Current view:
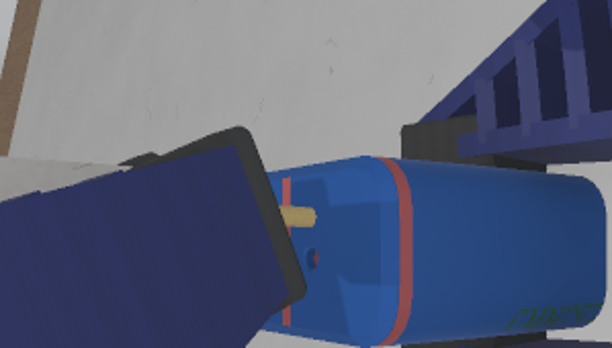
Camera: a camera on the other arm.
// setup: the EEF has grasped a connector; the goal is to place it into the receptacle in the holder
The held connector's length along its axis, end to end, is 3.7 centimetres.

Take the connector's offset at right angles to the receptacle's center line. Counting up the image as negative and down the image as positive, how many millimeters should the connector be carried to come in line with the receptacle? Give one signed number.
+4.3 mm

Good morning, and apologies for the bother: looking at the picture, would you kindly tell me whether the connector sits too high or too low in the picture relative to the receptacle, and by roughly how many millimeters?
Too high, by 4.3 mm

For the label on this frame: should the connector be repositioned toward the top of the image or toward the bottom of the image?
Bottom

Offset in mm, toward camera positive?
7.8 mm

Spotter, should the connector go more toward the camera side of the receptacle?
No

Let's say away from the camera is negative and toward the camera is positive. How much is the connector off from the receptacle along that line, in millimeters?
+7.8 mm
